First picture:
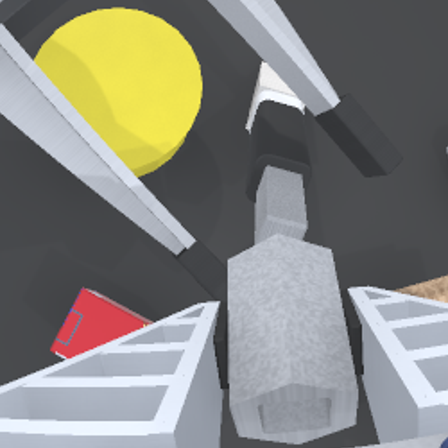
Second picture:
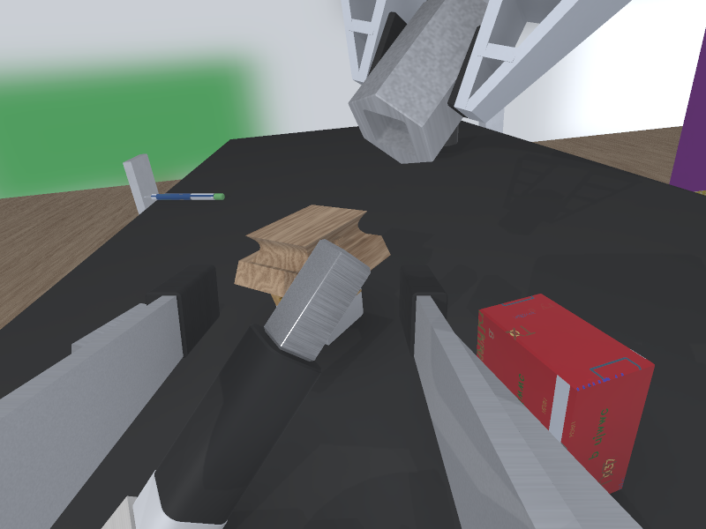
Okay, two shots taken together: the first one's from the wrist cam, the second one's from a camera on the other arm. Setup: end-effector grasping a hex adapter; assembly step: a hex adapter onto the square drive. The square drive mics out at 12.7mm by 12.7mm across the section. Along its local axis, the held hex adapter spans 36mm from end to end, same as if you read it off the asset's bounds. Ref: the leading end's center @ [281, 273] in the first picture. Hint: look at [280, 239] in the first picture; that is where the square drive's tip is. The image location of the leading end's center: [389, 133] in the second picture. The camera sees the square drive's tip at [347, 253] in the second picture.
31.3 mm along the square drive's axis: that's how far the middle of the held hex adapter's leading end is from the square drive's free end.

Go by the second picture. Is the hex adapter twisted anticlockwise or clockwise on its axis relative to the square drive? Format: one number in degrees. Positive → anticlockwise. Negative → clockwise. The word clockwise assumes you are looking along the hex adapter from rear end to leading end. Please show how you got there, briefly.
Across its leading end, its midline runs from [355, 121] to [427, 145]
Matched to the square drive, that would run from [363, 133] to [421, 132]
So it's rolled about 22° anticlockwise
So: 22
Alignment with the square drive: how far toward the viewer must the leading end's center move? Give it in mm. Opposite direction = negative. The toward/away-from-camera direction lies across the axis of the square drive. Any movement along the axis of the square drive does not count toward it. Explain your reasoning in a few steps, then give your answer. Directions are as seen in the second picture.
The second picture: leading end at [389, 133], square drive at [347, 253]
The first picture: leading end at [281, 273], square drive at [280, 239]
Let g be the gap along the axis, d the offset away from the second picture's camera, and s the offset to the right in the second picture
s ≈ -7.8 mm
In the second picture it looks 31.7 mm out along the axis: 1.0 g - 0.04 d = 31.7
In the first picture it looks 7.9 mm out along the axis: 0.6 g + 0.65 d + 0.47 s = 7.9
Solving: g = 31.3 mm, d = -11.1 mm
So: -11.1
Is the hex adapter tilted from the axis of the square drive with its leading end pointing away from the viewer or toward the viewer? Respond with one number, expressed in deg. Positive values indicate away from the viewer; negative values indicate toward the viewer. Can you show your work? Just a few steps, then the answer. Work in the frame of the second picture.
Leading end at [389, 133]
30 mm back along its center line: [451, 47]
If it were straight, that would be at [452, 35]
The difference has a component of 9.6 px away from the viewer
At about 2.27 px/mm, that's 9.6 / 2.27 = 4.2 mm
Its rear end leans asin(4.2 / 30) = 8° that way, so its leading end points toward the viewer
So: -8
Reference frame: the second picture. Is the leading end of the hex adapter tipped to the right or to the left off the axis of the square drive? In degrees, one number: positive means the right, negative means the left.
-2
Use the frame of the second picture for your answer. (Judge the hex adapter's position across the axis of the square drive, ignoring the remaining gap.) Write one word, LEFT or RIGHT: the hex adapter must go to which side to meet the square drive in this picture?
RIGHT
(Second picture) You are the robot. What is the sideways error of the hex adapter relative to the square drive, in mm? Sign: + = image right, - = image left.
-7.8 mm
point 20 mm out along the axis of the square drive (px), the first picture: [282, 284]
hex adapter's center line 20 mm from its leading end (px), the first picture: [288, 346]
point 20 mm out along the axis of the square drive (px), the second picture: [385, 193]
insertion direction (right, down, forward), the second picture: [-0.54, 0.84, -0.02]
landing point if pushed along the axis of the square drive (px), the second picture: [323, 235]
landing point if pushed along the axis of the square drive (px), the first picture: [278, 200]
